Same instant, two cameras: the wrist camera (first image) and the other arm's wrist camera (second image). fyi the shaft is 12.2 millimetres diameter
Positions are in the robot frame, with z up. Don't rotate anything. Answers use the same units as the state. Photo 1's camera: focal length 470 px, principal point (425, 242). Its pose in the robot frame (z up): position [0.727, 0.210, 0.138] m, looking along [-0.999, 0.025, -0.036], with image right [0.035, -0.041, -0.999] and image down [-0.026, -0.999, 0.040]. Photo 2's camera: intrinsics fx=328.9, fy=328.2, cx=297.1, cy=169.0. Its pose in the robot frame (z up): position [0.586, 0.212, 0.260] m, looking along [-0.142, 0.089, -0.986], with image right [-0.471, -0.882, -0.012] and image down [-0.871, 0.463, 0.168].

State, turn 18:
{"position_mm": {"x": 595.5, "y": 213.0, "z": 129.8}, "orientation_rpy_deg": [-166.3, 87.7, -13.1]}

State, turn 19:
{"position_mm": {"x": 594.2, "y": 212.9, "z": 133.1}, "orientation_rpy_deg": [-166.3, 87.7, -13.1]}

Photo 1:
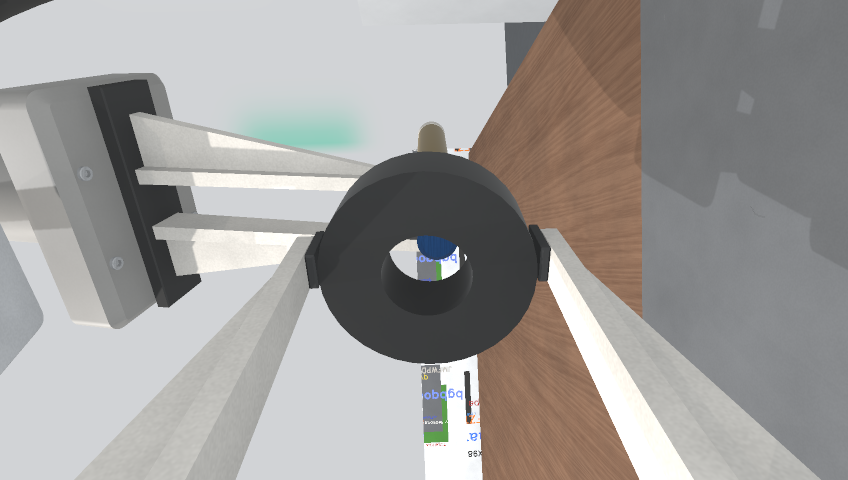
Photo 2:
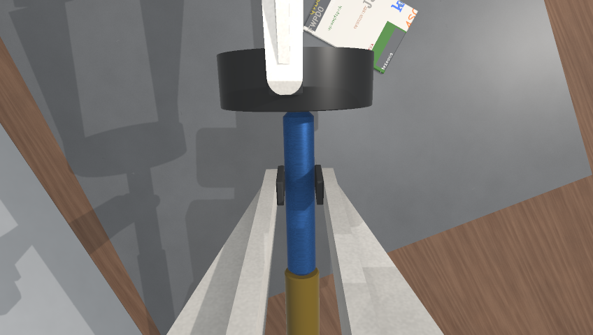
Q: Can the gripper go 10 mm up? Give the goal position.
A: {"x": 594.2, "y": 212.9, "z": 143.1}
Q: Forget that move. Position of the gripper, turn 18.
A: {"x": 595.5, "y": 213.0, "z": 129.8}
